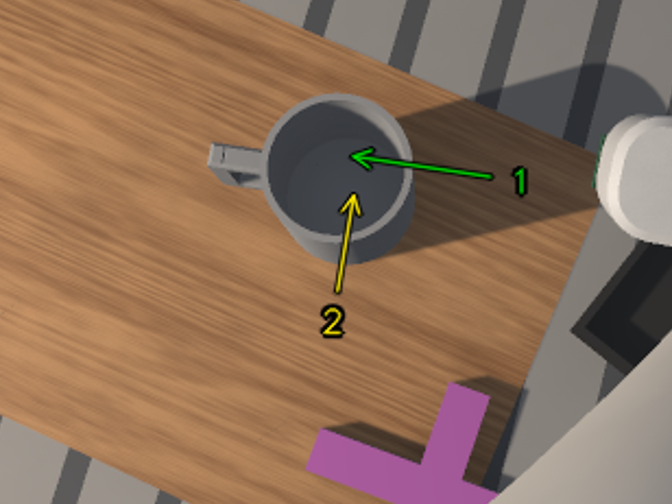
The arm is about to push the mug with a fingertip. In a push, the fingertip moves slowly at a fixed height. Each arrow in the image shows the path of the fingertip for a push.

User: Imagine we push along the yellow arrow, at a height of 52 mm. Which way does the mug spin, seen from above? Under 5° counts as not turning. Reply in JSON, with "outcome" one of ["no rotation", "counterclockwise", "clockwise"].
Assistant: {"outcome": "counterclockwise"}
